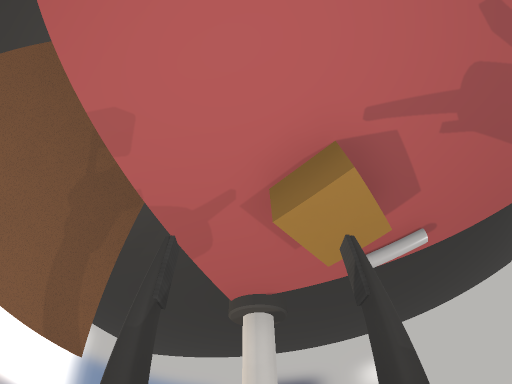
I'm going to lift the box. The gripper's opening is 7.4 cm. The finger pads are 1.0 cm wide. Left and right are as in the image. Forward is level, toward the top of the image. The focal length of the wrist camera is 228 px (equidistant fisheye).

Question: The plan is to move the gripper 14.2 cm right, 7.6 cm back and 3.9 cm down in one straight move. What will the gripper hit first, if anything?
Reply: Nothing

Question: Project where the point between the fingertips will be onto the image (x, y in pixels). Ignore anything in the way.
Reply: [408, 254]

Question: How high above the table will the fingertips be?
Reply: 5.1 cm

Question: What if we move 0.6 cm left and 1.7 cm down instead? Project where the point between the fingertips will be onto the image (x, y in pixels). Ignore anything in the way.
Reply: [247, 218]

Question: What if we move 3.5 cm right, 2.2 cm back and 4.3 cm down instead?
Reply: [312, 213]
